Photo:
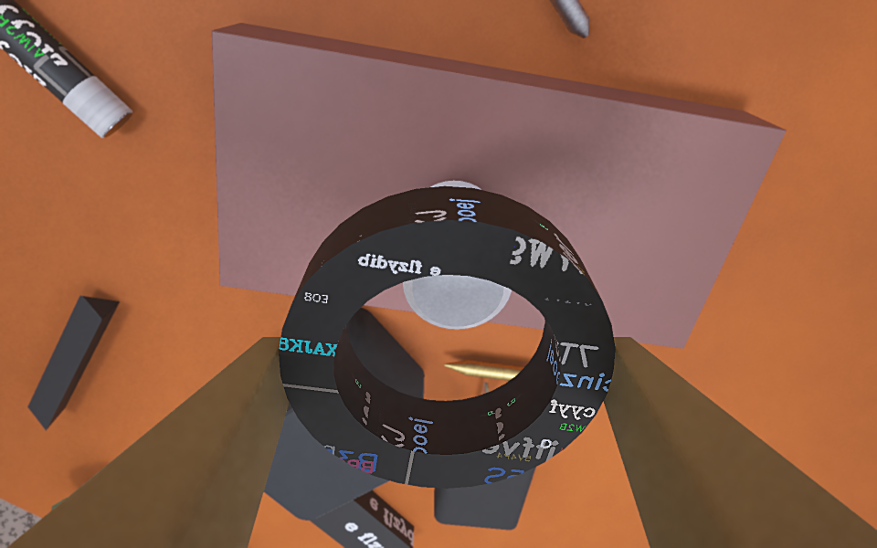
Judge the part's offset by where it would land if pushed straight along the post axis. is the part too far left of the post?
yes

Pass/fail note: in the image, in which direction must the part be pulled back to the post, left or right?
Right

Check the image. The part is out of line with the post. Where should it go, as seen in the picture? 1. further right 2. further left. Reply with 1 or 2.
1

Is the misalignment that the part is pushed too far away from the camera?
No
